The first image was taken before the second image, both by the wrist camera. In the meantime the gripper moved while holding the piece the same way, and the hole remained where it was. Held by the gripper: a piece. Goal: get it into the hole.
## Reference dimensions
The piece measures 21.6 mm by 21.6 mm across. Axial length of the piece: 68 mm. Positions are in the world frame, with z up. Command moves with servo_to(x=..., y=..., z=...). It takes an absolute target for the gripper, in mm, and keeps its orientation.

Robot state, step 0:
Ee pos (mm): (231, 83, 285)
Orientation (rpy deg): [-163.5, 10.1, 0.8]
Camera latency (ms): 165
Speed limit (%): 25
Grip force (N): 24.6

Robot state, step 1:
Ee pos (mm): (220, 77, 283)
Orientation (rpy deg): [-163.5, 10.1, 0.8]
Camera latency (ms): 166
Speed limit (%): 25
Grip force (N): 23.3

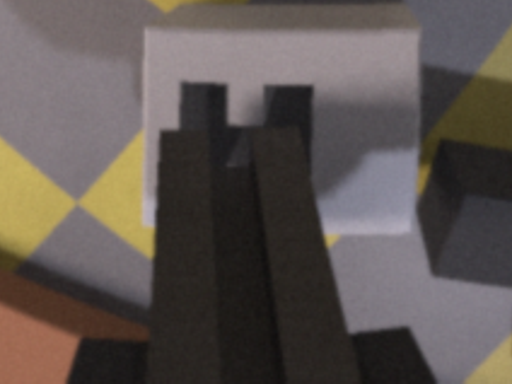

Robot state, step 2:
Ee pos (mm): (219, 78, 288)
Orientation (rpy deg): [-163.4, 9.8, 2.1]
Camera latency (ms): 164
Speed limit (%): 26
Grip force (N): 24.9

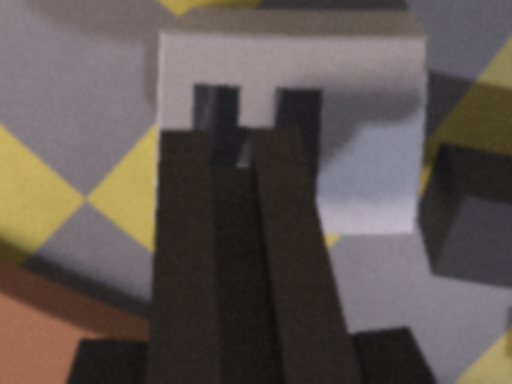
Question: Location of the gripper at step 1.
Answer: (220, 77, 283)
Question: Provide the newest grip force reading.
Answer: 24.9 N
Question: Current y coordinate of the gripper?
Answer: 78 mm
